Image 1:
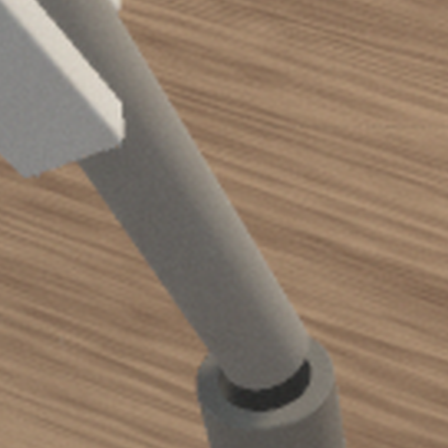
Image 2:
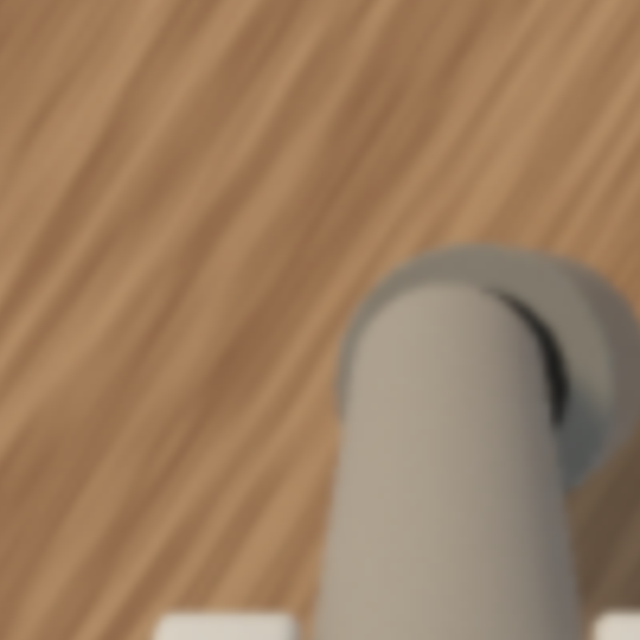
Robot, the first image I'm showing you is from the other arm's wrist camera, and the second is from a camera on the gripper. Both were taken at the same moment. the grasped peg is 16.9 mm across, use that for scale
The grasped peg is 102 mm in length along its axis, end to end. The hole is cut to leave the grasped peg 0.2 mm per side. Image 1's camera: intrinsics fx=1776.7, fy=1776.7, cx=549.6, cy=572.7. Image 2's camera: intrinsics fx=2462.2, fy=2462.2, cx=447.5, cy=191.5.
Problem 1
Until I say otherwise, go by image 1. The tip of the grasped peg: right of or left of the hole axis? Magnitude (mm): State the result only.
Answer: Right, 1.4 mm
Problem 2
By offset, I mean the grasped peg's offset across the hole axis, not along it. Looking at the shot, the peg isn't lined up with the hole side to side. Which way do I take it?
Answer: Left
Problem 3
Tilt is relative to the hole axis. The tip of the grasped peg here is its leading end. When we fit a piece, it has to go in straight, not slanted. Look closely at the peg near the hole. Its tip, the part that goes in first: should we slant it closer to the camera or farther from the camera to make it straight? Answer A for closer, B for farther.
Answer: A
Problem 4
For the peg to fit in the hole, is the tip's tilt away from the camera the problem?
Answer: Yes
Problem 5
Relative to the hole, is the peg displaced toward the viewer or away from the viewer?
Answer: Away from the viewer
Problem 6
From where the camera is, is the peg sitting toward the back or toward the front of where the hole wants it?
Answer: back
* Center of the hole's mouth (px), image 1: [264, 376]
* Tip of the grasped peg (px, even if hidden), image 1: [268, 355]
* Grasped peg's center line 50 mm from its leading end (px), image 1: [157, 183]
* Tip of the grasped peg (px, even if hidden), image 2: [448, 372]
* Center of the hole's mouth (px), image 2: [473, 384]
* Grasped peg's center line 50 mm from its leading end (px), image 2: [448, 560]
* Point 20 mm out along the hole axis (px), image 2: [439, 393]
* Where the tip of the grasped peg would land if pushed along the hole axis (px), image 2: [453, 371]
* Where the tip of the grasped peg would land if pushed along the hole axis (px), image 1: [270, 368]
